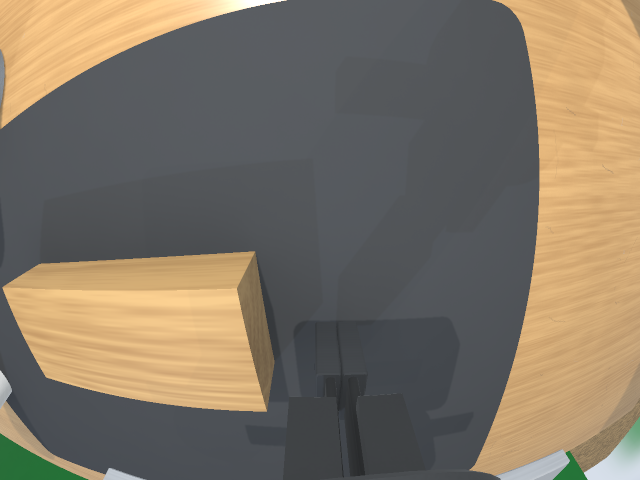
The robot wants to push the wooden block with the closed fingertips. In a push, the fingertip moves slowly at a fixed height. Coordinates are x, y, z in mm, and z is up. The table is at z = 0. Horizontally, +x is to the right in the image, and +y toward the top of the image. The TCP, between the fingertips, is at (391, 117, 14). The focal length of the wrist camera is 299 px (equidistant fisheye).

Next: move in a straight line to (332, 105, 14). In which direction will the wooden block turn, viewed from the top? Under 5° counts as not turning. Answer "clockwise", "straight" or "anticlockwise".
clockwise

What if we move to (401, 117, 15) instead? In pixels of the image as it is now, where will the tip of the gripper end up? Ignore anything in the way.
(358, 346)

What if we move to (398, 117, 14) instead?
(351, 345)

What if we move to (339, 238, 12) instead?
(196, 56)
